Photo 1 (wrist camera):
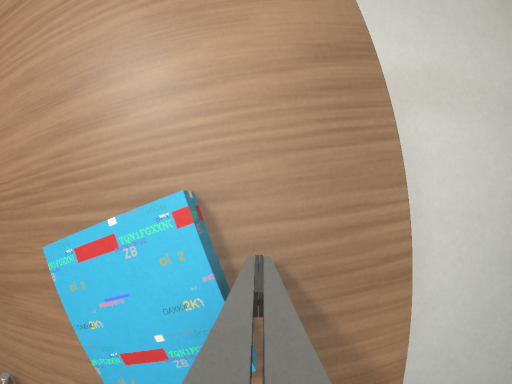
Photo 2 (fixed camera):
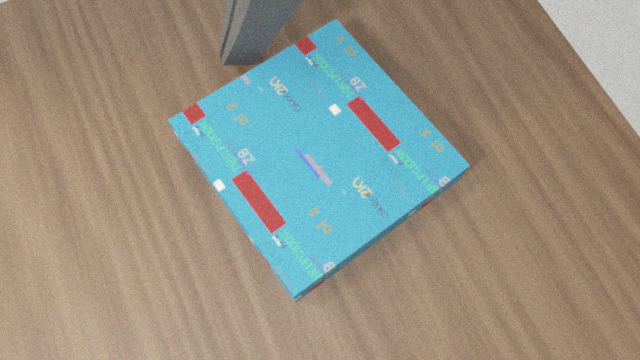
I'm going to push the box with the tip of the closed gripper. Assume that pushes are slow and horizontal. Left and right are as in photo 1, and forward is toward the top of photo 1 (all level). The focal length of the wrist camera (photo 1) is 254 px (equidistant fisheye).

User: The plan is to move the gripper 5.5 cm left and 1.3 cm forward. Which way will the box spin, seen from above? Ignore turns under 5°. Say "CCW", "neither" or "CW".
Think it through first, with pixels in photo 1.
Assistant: The push goes from [259, 267] to [159, 242].
In photo 1, it goes mostly left.
The center of mass is at [139, 306]. Projected to the push's height, it's at [143, 303].
The push's line passes above the center of mass.
Pushing left, above the center of mass, turns it counterclockwise.
Answer: CCW
